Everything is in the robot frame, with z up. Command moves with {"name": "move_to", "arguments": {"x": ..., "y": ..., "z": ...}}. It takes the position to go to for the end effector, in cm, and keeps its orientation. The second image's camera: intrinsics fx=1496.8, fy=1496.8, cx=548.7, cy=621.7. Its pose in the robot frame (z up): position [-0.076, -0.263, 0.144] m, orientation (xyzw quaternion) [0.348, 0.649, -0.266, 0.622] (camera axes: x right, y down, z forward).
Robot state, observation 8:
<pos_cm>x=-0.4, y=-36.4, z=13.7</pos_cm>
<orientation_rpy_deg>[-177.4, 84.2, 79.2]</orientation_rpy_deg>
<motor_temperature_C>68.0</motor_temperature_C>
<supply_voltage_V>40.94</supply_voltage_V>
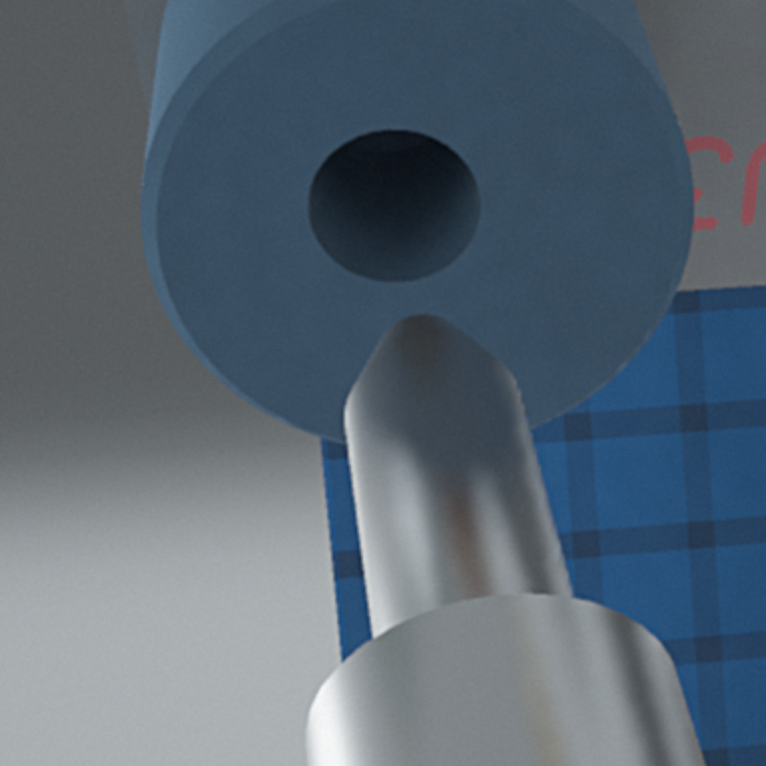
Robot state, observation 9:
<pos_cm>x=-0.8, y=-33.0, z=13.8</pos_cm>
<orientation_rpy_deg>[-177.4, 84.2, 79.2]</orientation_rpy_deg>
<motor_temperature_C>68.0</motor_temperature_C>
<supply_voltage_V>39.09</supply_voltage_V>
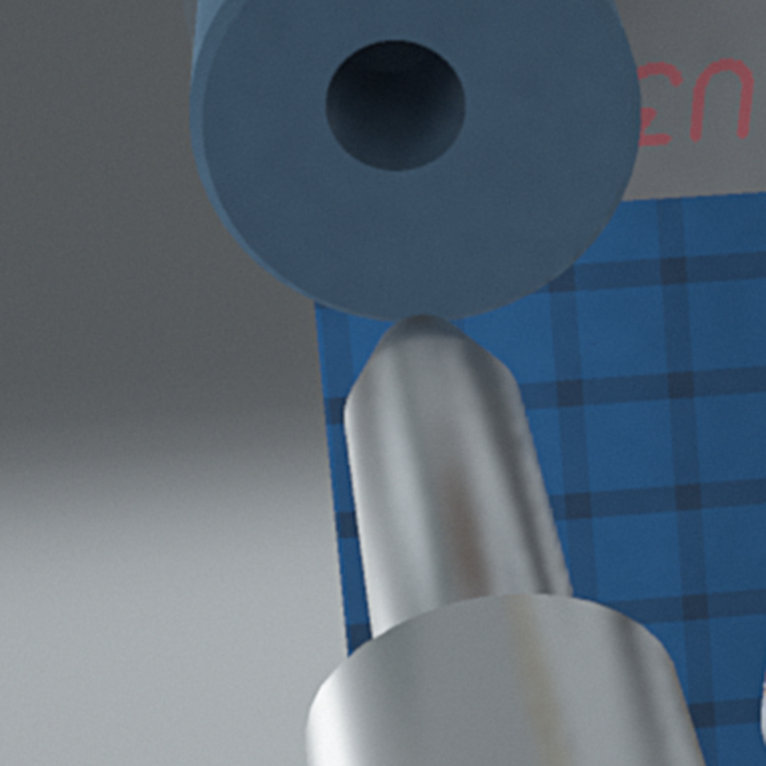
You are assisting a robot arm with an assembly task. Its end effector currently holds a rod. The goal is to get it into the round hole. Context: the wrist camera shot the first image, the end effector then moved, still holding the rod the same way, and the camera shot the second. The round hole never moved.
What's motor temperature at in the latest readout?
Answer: 68.0 C

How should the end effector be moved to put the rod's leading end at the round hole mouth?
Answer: {"name": "move_to", "arguments": {"x": -1.4, "y": -37.3, "z": 13.8}}
